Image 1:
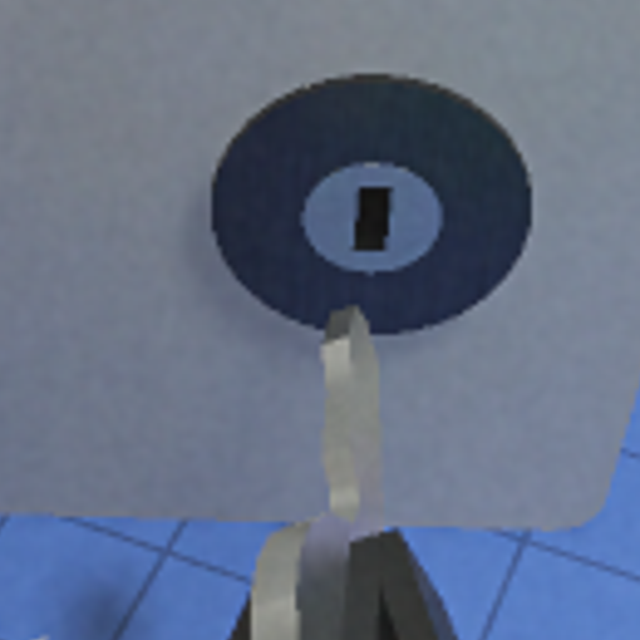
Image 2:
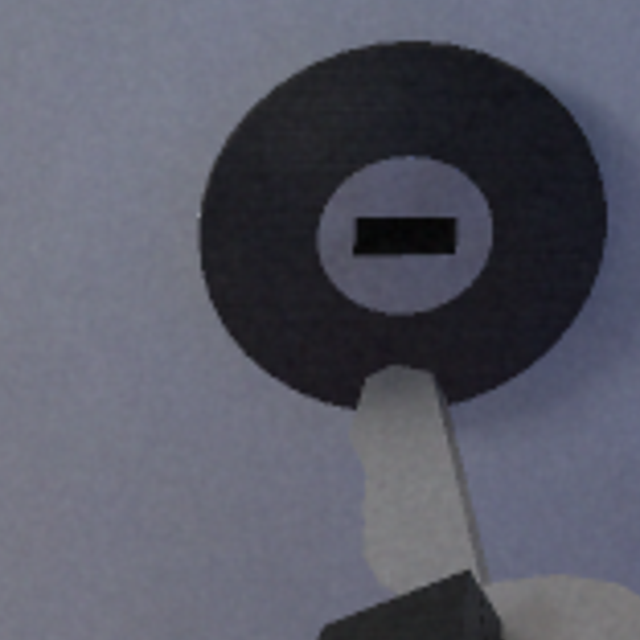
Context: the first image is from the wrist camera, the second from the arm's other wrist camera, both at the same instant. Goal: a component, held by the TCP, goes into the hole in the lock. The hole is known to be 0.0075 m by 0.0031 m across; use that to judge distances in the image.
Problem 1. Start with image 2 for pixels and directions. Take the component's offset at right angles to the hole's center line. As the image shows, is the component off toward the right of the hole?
No
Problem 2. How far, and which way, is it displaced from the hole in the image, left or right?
3 mm left
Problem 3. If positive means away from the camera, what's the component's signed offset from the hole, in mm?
+2 mm
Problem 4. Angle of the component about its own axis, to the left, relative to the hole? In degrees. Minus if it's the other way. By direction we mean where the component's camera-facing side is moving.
29
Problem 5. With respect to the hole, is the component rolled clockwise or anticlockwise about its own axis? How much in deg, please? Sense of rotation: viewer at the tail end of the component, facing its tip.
29 degrees anticlockwise
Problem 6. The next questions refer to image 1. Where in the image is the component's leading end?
(348, 316)
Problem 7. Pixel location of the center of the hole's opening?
(372, 219)
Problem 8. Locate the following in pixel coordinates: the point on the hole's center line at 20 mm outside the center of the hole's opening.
(378, 376)
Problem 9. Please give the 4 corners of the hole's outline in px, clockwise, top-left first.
(358, 186), (392, 187), (385, 251), (352, 249)
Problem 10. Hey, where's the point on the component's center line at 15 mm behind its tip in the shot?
(351, 450)
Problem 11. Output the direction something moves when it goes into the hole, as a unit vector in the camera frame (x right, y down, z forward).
[-0.05, -0.82, 0.57]
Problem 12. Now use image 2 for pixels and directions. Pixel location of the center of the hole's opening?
(405, 236)
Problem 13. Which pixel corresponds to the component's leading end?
(387, 384)
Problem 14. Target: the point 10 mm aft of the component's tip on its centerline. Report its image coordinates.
(405, 472)
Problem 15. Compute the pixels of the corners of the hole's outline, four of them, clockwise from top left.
(355, 217), (458, 216), (455, 254), (353, 255)
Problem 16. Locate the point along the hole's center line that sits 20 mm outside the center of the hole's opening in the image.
(434, 384)
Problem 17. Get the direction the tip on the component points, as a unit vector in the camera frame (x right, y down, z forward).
[-0.15, -0.33, 0.93]
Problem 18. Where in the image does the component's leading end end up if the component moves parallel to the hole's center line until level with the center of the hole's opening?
(369, 268)
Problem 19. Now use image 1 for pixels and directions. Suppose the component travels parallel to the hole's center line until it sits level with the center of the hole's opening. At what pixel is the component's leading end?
(345, 196)
